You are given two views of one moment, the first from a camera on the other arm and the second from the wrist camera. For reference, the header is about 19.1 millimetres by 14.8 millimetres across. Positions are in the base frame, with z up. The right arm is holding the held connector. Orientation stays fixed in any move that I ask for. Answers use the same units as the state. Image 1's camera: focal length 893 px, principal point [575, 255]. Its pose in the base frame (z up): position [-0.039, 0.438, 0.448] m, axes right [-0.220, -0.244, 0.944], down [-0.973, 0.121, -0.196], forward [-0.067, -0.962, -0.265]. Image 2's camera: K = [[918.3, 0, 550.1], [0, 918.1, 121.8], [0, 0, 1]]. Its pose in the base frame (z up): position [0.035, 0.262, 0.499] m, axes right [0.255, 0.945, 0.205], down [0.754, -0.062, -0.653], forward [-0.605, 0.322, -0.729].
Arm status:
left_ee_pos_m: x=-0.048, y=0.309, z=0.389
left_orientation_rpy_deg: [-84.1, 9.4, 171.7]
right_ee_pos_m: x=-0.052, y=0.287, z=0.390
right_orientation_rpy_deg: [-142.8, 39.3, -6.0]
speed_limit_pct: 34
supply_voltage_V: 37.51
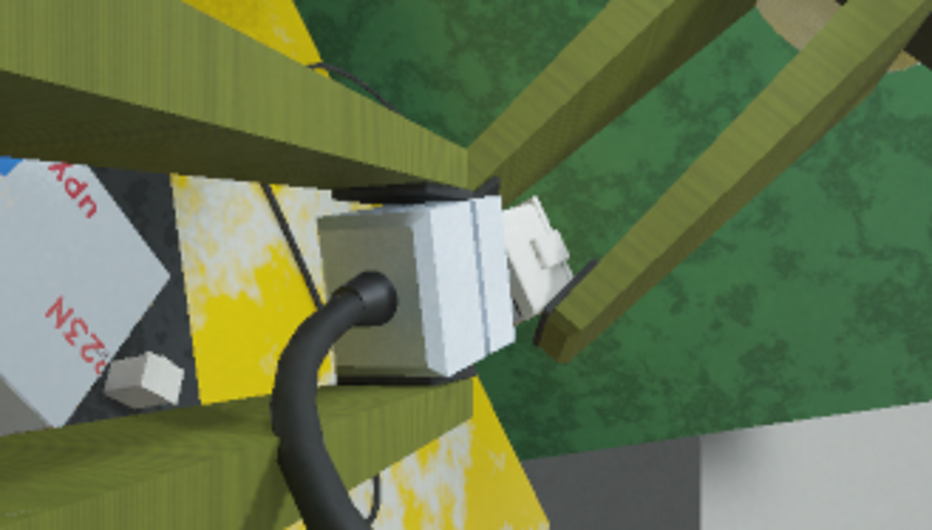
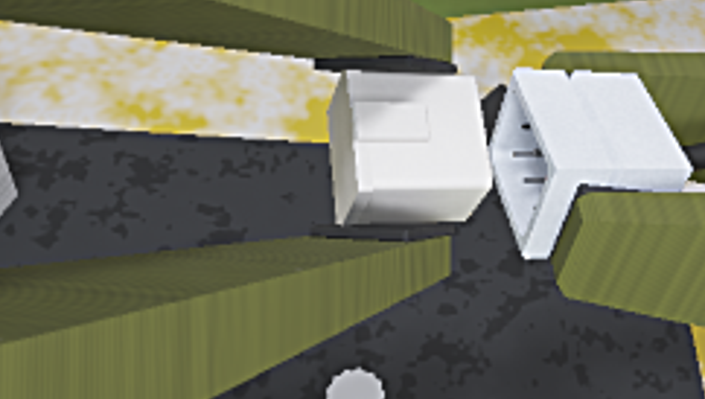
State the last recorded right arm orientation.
[-142.8, 39.3, -6.0]

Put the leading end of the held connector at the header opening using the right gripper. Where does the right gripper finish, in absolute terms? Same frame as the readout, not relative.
x=-0.049, y=0.294, z=0.389
